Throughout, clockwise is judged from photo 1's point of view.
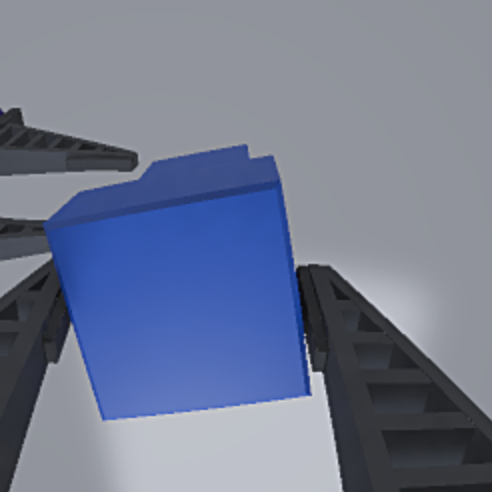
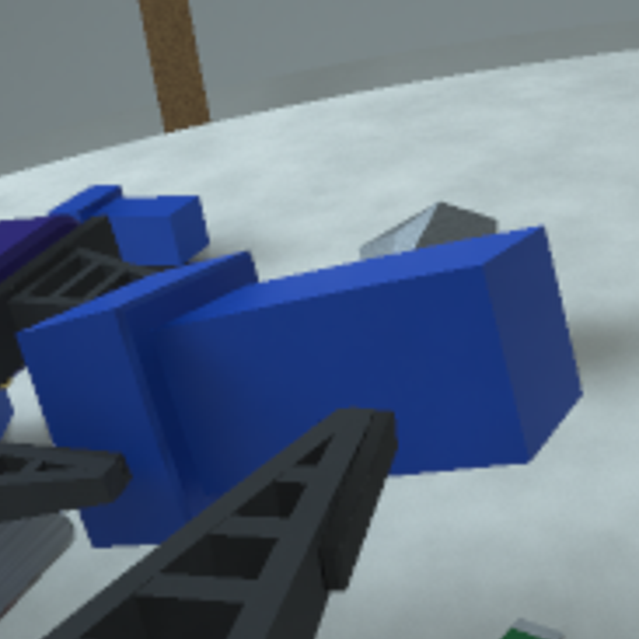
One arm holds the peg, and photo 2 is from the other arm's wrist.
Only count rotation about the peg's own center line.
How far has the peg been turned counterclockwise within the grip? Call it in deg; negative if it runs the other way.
+13
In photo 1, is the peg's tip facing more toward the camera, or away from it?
away
